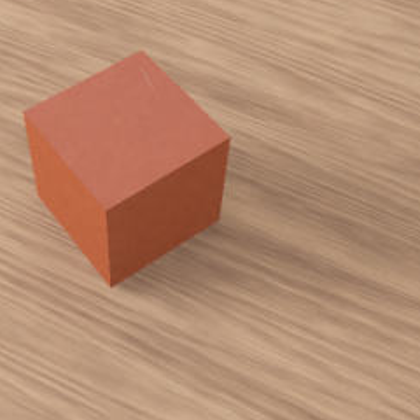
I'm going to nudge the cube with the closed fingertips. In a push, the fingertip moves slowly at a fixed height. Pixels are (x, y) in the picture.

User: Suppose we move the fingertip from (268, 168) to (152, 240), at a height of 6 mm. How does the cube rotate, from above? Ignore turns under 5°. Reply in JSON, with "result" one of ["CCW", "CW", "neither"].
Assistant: {"result": "CW"}

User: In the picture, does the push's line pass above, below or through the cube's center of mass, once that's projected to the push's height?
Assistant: Below it
